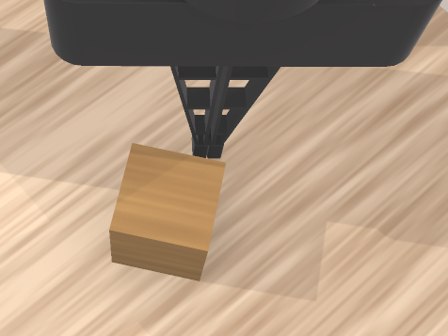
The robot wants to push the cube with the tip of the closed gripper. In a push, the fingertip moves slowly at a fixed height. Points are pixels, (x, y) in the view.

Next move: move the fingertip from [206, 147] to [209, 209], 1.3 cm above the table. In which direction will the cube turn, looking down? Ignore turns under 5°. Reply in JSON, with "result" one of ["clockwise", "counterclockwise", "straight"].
{"result": "clockwise"}
